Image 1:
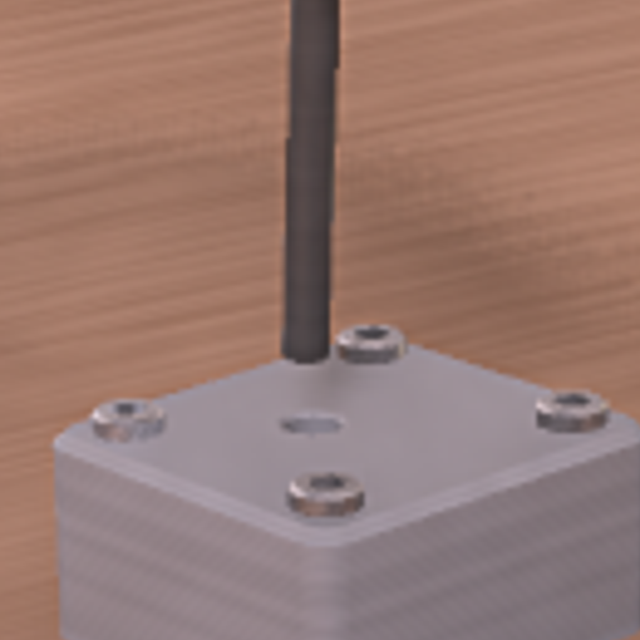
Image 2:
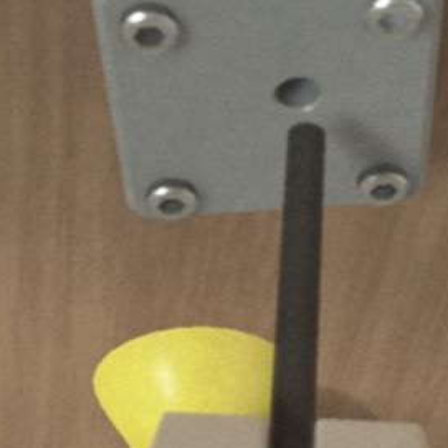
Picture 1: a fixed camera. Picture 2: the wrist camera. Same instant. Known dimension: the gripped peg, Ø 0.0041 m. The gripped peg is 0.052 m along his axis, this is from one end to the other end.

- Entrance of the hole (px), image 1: (313, 422)
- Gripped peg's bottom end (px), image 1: (305, 353)
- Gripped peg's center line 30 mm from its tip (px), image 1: (314, 19)
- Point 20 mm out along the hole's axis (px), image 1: (309, 196)
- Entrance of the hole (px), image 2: (298, 95)
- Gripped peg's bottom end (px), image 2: (306, 135)
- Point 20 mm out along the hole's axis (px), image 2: (314, 243)
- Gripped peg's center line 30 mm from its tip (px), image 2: (294, 374)
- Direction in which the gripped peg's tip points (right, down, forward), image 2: [0.04, -0.72, 0.69]
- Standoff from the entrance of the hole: 6 mm
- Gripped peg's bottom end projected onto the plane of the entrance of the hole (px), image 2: (301, 92)
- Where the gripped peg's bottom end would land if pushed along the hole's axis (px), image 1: (306, 423)
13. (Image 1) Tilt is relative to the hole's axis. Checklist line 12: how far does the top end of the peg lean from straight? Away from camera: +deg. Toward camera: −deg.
-7°
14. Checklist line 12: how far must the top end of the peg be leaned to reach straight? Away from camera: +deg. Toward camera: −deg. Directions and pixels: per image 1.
7°
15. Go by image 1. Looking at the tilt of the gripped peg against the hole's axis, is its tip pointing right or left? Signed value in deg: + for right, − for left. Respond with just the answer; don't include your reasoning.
-2
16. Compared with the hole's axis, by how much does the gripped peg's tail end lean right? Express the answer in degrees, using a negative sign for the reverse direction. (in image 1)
2
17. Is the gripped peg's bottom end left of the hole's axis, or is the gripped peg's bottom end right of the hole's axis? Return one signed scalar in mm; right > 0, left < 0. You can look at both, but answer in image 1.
-1
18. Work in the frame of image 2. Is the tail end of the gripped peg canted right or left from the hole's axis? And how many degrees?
Left, 7 degrees
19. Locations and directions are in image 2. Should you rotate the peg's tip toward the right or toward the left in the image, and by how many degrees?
Toward the left, 7°
